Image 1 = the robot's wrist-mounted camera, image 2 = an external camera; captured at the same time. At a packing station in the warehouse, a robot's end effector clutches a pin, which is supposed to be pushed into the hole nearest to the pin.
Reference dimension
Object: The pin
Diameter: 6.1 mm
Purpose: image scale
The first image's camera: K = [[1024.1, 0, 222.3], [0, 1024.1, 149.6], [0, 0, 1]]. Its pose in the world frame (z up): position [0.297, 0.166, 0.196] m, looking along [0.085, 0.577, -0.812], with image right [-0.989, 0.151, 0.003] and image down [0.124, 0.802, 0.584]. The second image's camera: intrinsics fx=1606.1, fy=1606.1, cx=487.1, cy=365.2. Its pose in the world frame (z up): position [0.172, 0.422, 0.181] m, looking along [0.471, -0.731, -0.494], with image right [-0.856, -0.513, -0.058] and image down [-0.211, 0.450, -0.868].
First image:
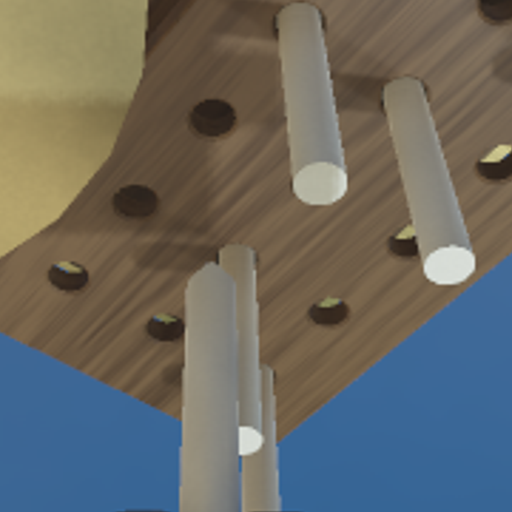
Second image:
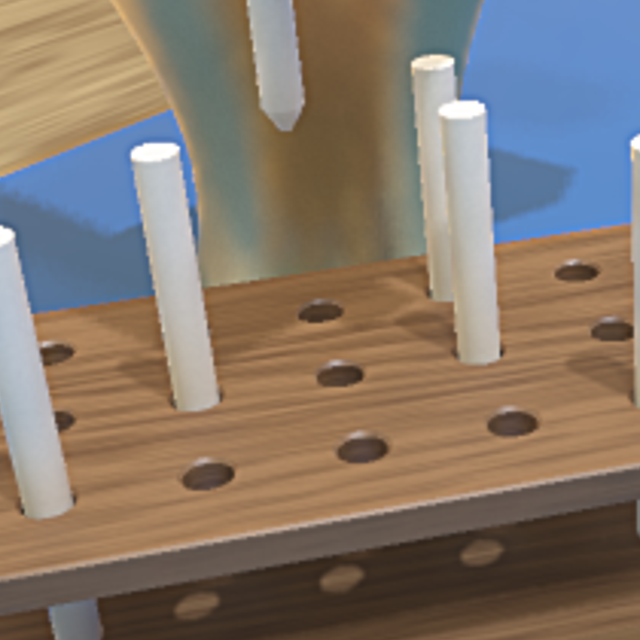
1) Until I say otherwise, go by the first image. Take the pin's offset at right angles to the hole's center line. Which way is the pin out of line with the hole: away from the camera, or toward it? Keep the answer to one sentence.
It is out of line away from the camera.
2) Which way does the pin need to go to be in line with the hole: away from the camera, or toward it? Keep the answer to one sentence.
It needs to go toward the camera.
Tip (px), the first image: [211, 267]
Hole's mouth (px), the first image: [212, 120]
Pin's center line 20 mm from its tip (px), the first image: [210, 387]
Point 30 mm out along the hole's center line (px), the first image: [211, 252]
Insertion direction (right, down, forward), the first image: [0.00, -0.58, 0.81]
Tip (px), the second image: [285, 129]
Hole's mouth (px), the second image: [320, 310]
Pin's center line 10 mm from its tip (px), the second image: [277, 61]
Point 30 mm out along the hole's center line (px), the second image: [297, 126]
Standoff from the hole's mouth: 30.3 mm
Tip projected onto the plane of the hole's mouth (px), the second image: [309, 316]
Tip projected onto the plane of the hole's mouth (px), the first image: [212, 132]
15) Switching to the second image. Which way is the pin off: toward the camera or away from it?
Toward the camera, 1.5 mm.
